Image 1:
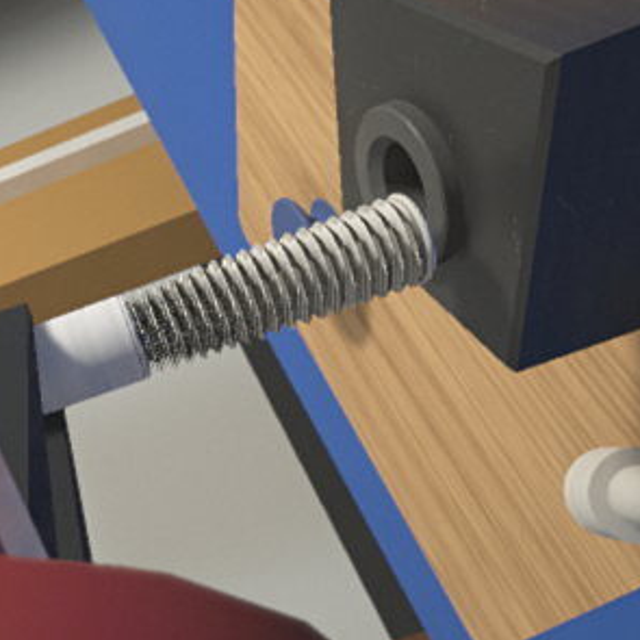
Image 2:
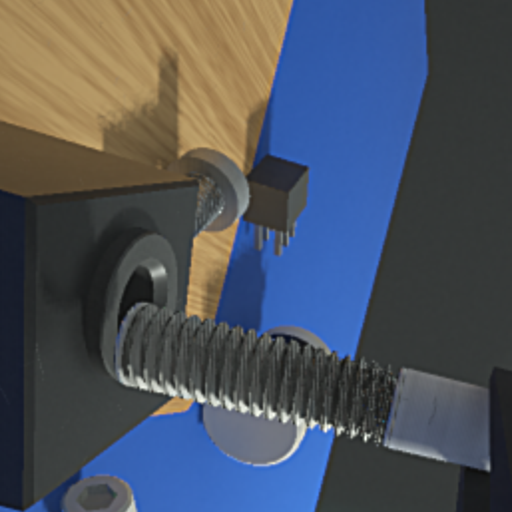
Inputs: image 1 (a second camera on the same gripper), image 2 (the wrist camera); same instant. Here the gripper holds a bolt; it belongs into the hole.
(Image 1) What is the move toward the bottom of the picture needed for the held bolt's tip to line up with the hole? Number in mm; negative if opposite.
-8.6
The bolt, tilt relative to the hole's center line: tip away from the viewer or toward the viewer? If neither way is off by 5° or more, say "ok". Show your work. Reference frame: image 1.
If it were straight, the bolt would be seen about 66° from end-on
It's seen about 69° from end-on
Its back end leans 69 - 66 = 3° away from the viewer, so its tip points toward the viewer
Final answer: ok
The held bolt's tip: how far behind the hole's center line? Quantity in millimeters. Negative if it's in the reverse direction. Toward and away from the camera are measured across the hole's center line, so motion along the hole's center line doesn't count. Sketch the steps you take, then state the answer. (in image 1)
Image 1: tip at (412, 237), hole at (395, 190)
Image 2: tip at (133, 343), hole at (144, 308)
Let g be the gap along the axis, d the offset away from image 1's camera, and s the offset downward in image 1
s ≈ 8.6 mm
In image 1 it looks -0.1 mm out along the axis: 0.92 g + 0.4 d - 0.01 s = -0.1
In image 2 it looks 6.5 mm across the axis (down is positive): -0.85 d - 0.53 s = 6.5
Solving: g = 5.6 mm, d = -13.0 mm
Final answer: -13.0
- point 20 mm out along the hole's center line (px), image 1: (289, 231)
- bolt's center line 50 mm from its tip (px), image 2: (403, 409)
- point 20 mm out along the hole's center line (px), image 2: (243, 336)
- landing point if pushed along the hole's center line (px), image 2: (101, 334)
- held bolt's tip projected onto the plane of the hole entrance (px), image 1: (446, 224)
